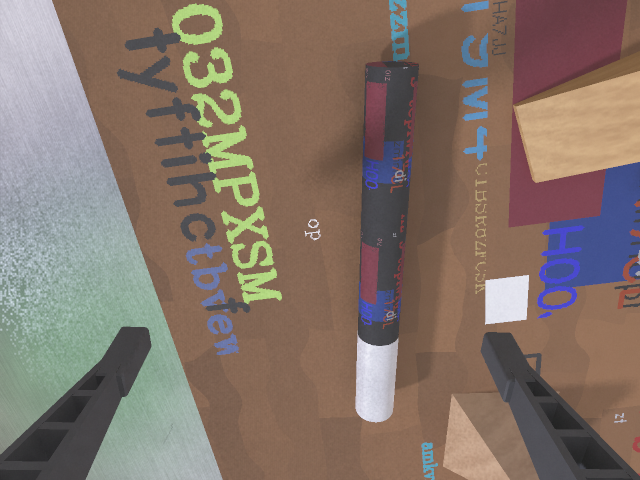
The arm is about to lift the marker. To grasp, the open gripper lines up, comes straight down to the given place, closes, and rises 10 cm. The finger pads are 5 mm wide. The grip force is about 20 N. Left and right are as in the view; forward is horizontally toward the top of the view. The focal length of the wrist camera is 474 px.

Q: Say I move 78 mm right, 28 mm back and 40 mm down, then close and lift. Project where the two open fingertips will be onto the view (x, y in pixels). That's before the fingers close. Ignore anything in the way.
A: (386, 329) and (633, 333)

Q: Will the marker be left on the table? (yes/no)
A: yes
